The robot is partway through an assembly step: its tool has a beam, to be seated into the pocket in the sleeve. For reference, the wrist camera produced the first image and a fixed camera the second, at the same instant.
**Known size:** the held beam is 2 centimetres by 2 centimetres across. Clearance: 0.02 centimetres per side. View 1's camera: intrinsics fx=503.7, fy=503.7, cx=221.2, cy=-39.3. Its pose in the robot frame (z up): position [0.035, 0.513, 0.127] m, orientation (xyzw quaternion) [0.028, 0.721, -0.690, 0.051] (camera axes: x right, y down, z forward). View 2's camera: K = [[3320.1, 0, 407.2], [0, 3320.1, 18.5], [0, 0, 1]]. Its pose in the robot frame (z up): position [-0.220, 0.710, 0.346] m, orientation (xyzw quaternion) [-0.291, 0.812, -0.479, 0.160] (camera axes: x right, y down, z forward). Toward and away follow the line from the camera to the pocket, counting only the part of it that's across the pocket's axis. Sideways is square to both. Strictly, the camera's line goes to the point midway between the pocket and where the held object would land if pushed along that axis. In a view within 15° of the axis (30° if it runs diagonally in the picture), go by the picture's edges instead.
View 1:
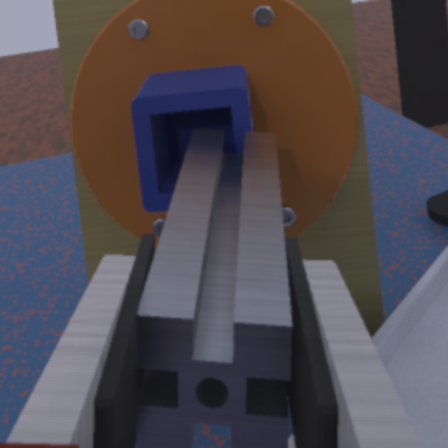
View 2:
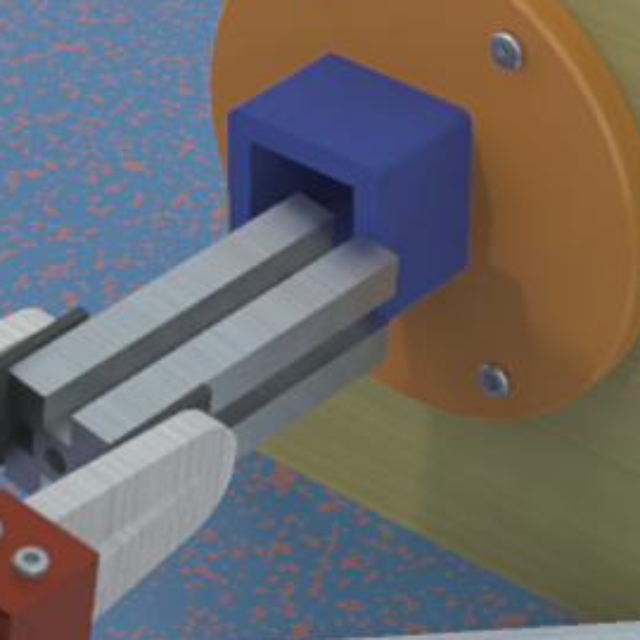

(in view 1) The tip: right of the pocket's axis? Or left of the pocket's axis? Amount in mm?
Right, 10.0 mm
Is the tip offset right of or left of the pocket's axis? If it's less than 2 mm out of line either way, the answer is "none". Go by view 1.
Right
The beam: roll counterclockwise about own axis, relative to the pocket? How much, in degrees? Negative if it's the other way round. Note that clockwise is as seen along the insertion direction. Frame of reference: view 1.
-8
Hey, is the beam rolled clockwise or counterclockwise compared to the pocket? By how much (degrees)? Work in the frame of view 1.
Clockwise, 8°
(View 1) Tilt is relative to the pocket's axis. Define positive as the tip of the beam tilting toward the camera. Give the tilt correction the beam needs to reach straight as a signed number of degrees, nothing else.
-2
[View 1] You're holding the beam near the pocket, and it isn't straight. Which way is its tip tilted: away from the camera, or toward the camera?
toward
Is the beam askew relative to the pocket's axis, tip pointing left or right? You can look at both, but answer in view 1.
Right
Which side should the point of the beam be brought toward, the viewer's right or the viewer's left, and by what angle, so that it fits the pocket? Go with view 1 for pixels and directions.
The viewer's left, 2°
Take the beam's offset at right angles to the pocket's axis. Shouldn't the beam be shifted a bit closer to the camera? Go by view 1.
Yes
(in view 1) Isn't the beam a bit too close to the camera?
No
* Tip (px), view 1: (233, 170)
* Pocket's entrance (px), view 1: (194, 150)
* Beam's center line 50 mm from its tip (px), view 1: (217, 338)
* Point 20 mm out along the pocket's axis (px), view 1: (186, 191)
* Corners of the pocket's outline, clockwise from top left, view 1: (149, 114), (230, 106), (240, 186), (159, 194)
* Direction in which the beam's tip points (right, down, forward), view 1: [0.07, -0.08, 0.99]
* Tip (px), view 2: (342, 276)
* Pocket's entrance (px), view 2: (301, 221)
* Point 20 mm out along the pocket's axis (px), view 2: (212, 277)
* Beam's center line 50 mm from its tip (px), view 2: (100, 431)
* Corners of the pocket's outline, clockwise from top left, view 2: (249, 140), (354, 187), (352, 302), (250, 253)
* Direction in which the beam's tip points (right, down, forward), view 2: [0.66, -0.38, 0.65]
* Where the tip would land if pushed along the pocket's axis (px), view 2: (347, 272)
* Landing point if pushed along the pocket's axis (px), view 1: (233, 168)
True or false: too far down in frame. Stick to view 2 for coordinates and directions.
True
